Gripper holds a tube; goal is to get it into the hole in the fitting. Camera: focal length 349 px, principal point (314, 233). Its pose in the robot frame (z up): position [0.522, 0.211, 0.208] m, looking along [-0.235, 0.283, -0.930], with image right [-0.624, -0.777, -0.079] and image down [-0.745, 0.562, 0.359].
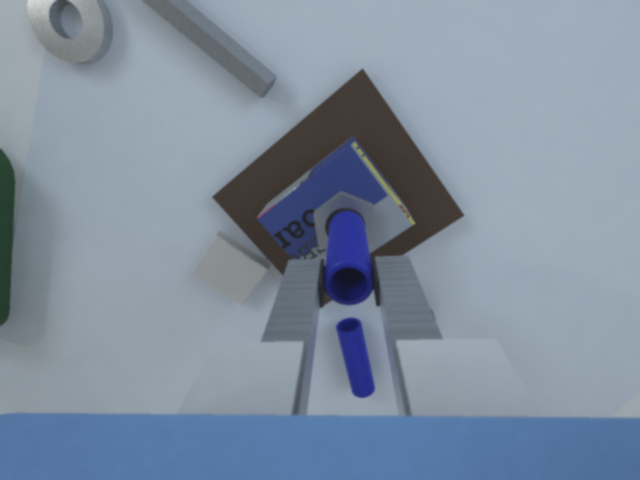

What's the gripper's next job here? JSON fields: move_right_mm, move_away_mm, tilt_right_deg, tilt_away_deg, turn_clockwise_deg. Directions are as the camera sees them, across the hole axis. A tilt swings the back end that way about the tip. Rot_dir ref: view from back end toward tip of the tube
{"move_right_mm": -1.0, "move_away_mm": 0.4, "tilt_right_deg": 0, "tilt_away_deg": 0, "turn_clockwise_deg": 0}
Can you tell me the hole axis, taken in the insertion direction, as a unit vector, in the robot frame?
[0.00, 0.00, -1.00]
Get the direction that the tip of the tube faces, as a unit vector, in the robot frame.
[0.00, 0.00, -1.00]
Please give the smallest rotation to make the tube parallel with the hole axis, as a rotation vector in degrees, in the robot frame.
[0, 0, 0]
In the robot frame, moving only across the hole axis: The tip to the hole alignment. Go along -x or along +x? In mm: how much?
0.2 mm +x
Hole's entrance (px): (345, 227)
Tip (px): (347, 228)
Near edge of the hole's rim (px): (344, 207)
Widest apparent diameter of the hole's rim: 41 px
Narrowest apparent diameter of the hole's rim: 38 px
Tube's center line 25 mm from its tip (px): (347, 248)
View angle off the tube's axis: 20.3°
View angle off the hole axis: 20.1°
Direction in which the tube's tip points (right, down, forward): [0.08, -0.36, 0.93]
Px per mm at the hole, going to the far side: 1.9
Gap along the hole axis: 2.5 mm
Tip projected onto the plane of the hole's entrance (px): (347, 226)
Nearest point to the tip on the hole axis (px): (345, 228)
